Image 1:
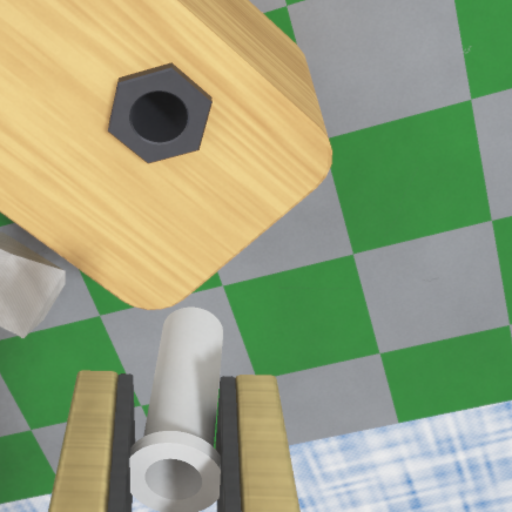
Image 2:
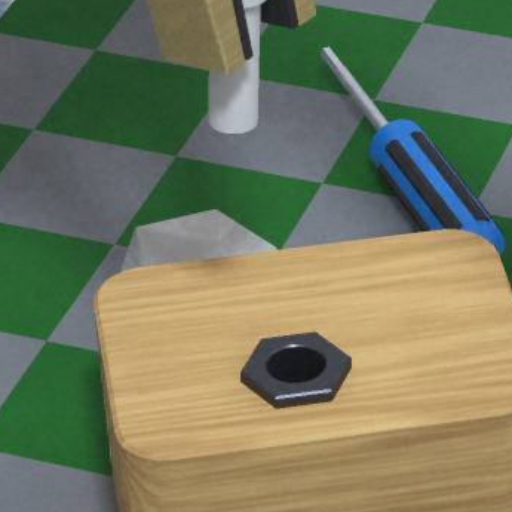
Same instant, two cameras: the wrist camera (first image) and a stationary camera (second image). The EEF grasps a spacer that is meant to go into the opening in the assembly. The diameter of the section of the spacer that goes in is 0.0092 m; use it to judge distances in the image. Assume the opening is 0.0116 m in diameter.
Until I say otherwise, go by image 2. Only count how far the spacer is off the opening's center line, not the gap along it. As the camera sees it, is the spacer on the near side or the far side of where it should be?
the near side
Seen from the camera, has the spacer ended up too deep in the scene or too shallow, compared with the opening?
Too shallow
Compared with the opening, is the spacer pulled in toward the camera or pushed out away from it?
Pulled in
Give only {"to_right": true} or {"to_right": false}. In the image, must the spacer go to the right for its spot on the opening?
{"to_right": true}
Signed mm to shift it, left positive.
-9 mm
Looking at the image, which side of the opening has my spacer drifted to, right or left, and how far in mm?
Left, 9 mm
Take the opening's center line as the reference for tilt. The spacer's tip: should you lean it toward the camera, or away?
away
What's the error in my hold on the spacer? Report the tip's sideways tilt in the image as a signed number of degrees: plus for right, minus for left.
-4°
